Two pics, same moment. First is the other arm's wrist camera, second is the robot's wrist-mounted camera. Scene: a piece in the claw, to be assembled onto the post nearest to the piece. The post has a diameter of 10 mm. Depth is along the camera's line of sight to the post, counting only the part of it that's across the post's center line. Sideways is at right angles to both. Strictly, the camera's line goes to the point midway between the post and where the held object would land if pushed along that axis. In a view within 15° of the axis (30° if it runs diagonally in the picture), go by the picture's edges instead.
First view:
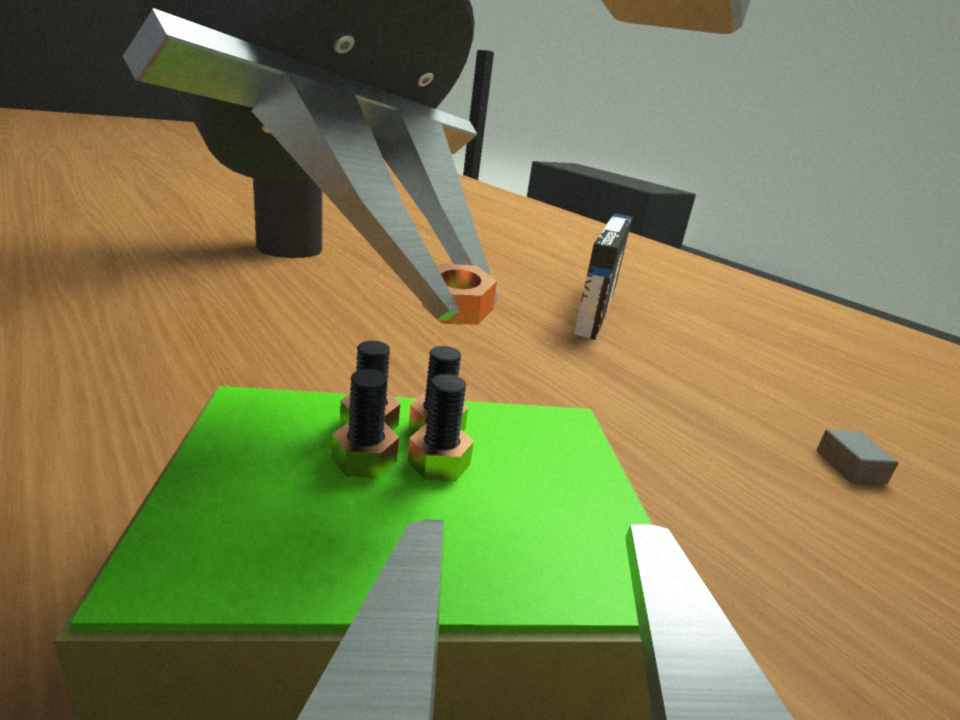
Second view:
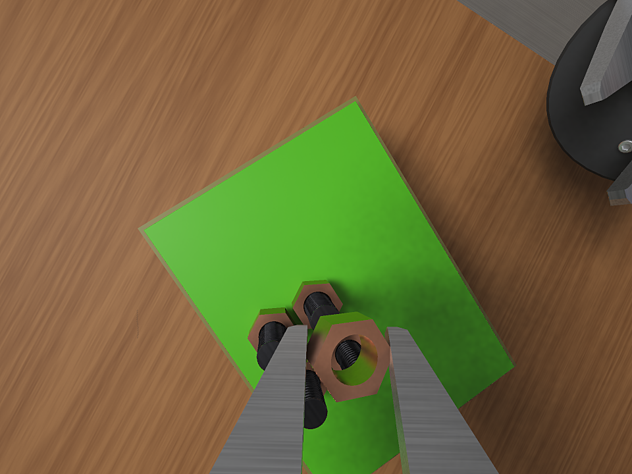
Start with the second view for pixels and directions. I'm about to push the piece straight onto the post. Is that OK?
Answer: Not yet. Tilt the piece's rear end 10° left, pivoting on its leading end. Then slide it straight on.
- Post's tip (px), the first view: [449, 381]
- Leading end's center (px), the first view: [457, 308]
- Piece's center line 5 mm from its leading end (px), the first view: [459, 291]
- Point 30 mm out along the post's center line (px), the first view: [461, 277]
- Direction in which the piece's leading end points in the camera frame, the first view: [-0.10, 0.81, 0.57]
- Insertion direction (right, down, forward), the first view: [-0.13, 0.90, 0.43]
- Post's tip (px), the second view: [326, 321]
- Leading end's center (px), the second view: [340, 347]
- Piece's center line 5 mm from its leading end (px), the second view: [348, 354]
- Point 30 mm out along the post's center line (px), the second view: [348, 362]
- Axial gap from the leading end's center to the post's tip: 21.5 mm
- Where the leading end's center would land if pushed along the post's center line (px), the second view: [326, 321]
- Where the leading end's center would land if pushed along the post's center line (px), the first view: [448, 381]

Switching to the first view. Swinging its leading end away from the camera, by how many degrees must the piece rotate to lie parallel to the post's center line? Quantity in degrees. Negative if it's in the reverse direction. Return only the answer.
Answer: -10

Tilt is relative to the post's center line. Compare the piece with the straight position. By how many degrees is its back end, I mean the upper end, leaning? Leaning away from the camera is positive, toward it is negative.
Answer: -10°
